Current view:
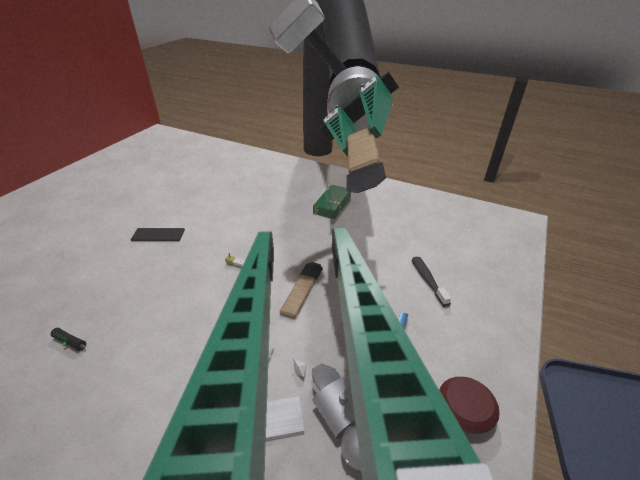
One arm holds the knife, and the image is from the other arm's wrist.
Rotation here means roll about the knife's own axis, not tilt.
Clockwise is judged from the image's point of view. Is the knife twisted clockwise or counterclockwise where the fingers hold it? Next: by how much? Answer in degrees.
clockwise, 17°

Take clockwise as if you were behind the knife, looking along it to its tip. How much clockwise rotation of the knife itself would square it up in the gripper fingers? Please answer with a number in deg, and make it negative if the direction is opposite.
17

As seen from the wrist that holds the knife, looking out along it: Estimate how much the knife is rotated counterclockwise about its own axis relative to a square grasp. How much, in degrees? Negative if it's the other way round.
17
